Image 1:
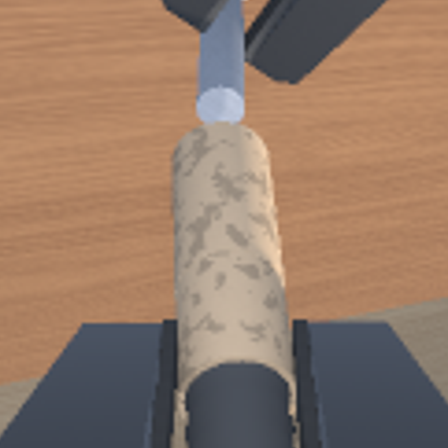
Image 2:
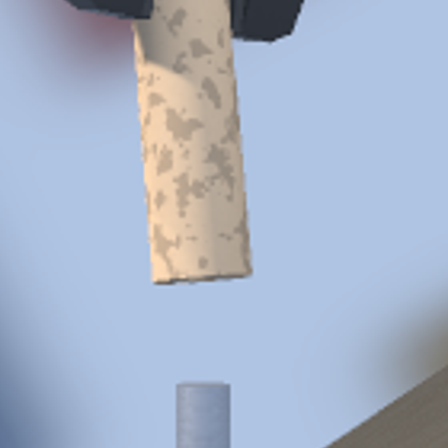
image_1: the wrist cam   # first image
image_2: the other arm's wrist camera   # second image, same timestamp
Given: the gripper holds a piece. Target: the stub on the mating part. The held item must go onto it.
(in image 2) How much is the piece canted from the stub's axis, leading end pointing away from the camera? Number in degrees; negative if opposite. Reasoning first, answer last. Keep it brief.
If it were straight, the piece would be seen about 90° from end-on
It's seen about 92° from end-on
Its tail end leans 92 - 90 = 2° away from the camera, so its leading end points towards the camera
Answer: -2
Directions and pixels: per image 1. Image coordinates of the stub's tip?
(220,108)
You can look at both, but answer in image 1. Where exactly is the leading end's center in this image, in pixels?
(220,159)
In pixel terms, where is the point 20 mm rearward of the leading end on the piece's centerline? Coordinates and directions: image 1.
(228,277)
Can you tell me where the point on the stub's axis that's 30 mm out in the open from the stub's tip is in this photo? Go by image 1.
(218,257)
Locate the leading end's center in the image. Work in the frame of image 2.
(202,280)
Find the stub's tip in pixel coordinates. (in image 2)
(203,384)
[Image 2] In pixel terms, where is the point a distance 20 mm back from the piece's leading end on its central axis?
(188,103)
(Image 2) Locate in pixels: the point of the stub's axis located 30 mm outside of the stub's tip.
(203,115)
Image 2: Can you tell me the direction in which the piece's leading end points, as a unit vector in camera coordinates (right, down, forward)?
[0.08, 1.00, -0.05]
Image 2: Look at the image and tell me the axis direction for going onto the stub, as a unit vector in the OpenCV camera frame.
[0.00, 1.00, -0.03]
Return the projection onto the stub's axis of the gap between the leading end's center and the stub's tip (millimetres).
11.6
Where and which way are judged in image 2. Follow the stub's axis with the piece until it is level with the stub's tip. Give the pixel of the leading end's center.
(202,384)
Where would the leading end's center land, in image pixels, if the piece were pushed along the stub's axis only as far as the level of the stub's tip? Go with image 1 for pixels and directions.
(221,108)
